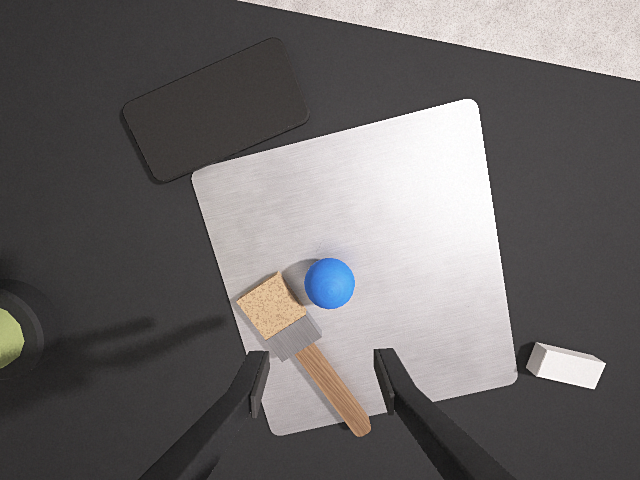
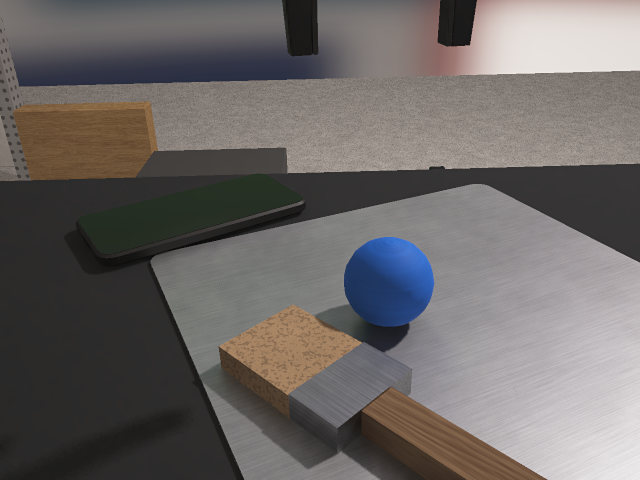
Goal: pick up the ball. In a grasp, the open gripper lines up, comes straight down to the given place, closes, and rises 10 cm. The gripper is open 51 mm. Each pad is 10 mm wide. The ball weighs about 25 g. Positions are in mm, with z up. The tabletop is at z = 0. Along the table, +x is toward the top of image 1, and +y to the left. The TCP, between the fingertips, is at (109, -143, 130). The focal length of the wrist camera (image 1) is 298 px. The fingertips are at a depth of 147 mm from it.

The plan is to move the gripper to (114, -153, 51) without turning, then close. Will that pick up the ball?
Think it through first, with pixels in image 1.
Open fingertips: (299, 293) and (367, 291)
Their height above the table: 51 mm
Way in: clear.
Between the pads: nothing. They close 8 mm short of it.
Answer: No.

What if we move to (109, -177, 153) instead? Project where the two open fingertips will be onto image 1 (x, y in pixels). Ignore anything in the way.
(342, 390) and (464, 387)

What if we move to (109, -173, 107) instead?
(328, 335) and (418, 333)
